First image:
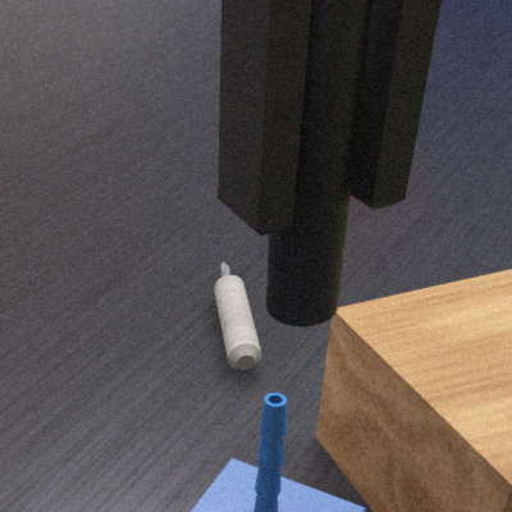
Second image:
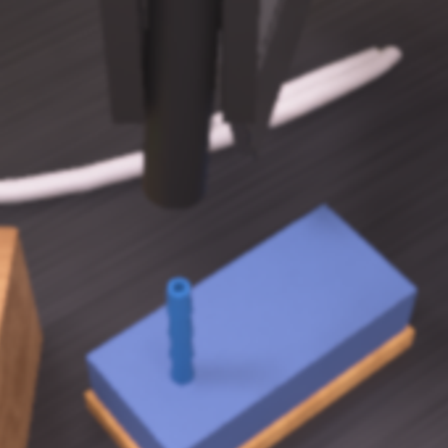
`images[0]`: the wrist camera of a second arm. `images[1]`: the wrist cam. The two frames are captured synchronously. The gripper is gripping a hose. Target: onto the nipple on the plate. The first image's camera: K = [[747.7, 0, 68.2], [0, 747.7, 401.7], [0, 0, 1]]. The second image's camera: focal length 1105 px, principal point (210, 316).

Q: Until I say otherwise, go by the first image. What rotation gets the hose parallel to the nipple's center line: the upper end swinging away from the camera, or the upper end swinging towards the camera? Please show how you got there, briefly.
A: If it were straight, the hose would be seen about 58° from end-on
It's seen about 53° from end-on
Its upper end leans 58 - 53 = 5° towards the camera, so its bottom points away from the camera
Answer: away

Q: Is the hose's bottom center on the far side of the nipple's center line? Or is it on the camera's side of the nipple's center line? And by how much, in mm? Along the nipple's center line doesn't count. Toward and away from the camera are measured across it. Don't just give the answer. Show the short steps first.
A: The first image: bottom at (301, 307), nipple at (275, 399)
The second image: bottom at (174, 187), nipple at (178, 287)
Let g be the gap along the axis, d the offset away from the first image's camera, and s the offset to the right in the first image
s ≈ 2.3 mm
In the first image it looks 12.2 mm out along the axis: 0.78 g + 0.62 d - 0.01 s = 12.2
In the second image it looks 13.7 mm out along the axis: 0.58 g - 0.68 d + 0.46 s = 13.7
Solving: g = 18.1 mm, d = -3.1 mm
Answer: camera's side, 3.1 mm

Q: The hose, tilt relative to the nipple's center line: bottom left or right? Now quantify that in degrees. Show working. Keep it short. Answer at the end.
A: Bottom at (301, 307)
30 mm back along its center line: (318, 70)
If it were straight, that would be at (326, 61)
The difference has a component of 7.2 px left
At about 10.16 px/mm, that's 7.2 / 10.16 = 0.7 mm
Its upper end leans asin(0.7 / 30) = 1° that way, so its bottom points right
Answer: right, 1°

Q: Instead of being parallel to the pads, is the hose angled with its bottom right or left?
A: right
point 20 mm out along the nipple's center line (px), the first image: (285, 281)
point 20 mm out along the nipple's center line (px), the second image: (175, 201)
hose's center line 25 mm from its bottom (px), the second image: (182, 42)
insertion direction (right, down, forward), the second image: [0.00, 0.56, 0.83]
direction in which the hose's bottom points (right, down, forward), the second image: [-0.07, 0.61, 0.79]
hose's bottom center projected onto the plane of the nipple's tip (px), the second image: (177, 266)
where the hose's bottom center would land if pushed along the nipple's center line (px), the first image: (290, 414)
